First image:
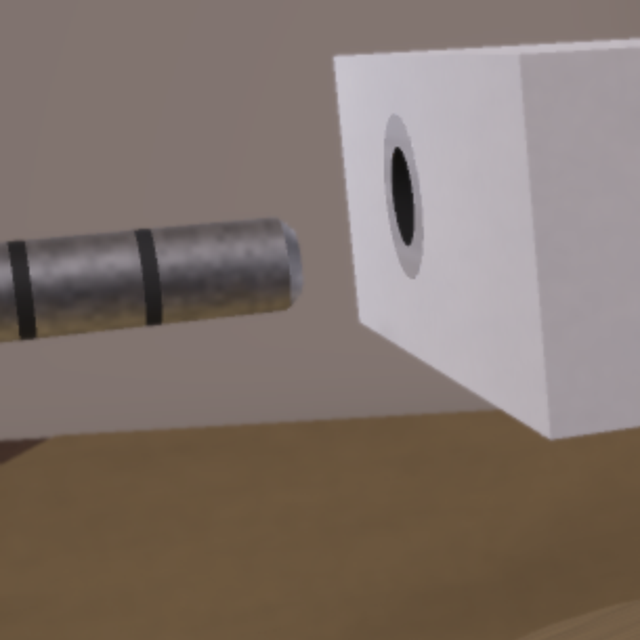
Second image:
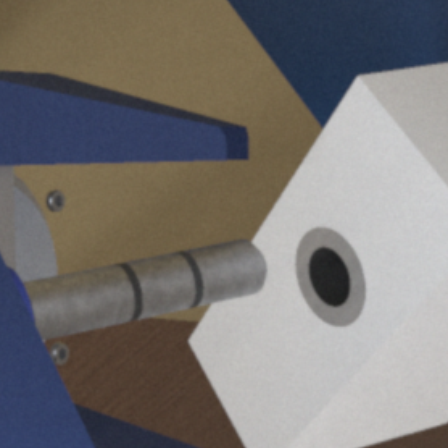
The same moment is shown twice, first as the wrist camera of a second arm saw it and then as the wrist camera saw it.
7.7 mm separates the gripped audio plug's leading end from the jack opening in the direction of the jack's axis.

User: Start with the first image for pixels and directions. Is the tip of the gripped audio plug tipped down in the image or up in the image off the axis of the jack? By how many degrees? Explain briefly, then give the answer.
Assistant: Tip at (296,262)
10 mm back along its center line: (138,278)
If it were straight, that would be at (138,278)
The difference has a component of 0.0 px down in the image
At about 15.33 px/mm, that's 0.0 / 15.33 = 0.0 mm
Its tail end leans asin(0.0 / 10) = 0° that way
Answer: 0°
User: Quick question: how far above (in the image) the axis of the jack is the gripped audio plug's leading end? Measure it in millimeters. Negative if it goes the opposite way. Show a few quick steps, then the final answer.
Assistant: Tip at (296,262), jack at (403,196)
Gap along the axis ≈ 7.7 mm
Pushed straight in, it lands at (409,250)
Its miss has a component of 54.3 px down in the image
Scale that way ≈ 14.46 px/mm
Offset = 54.3 / 14.46 = 3.8 mm
Answer: -3.8
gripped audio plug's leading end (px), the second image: (254,265)
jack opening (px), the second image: (329,276)
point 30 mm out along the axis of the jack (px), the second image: (95,328)
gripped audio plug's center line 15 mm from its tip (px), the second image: (139,289)
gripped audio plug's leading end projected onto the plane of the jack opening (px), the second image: (309,253)
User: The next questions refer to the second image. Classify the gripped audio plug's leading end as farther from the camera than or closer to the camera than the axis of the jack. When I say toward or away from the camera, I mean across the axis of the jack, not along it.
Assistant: farther
